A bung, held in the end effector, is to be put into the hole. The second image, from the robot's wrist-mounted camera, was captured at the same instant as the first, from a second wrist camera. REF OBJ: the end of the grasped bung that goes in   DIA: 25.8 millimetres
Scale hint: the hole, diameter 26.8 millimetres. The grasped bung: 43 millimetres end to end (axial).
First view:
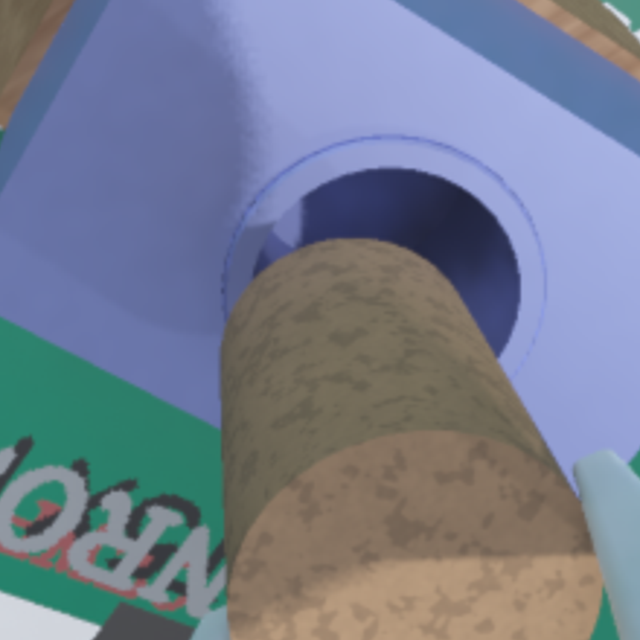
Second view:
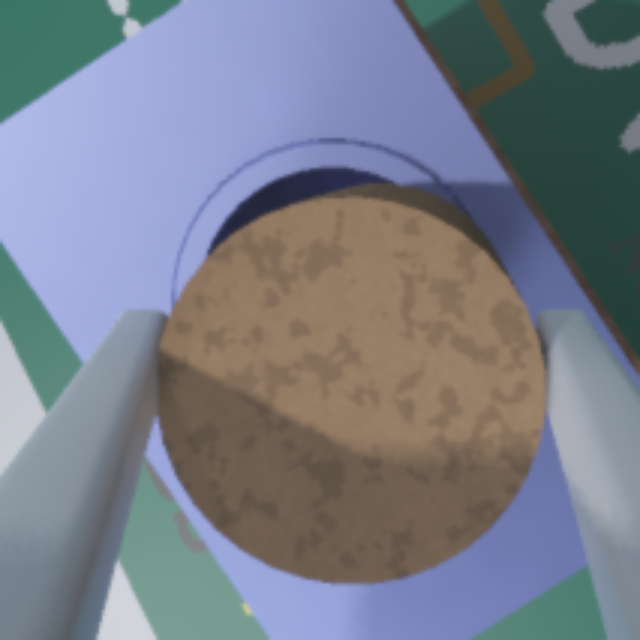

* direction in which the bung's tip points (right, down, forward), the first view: [-0.15, -0.45, 0.88]
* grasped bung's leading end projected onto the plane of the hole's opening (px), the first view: (341, 321)
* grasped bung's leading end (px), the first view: (347, 358)
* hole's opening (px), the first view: (386, 297)
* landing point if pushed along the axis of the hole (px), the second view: (383, 297)

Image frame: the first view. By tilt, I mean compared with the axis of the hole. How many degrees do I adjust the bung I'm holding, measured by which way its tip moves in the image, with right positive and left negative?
3°

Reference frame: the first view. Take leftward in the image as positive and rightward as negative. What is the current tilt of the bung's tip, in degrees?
3°
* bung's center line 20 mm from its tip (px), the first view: (375, 455)
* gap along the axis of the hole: 0.88 cm
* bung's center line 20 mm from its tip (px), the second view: (369, 342)
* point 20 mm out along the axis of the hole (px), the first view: (407, 385)
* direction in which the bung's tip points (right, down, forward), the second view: [0.07, -0.08, 0.99]
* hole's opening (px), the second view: (332, 301)
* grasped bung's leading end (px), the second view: (382, 310)

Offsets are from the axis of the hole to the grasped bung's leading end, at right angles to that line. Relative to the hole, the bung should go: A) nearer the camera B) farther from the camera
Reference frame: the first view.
A
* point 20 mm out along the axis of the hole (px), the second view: (324, 333)

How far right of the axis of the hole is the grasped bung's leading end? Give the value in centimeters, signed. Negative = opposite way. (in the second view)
0.50

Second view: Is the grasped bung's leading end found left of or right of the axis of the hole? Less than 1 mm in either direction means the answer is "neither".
right

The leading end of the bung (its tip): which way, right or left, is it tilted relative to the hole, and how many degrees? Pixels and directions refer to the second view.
Right, 3°
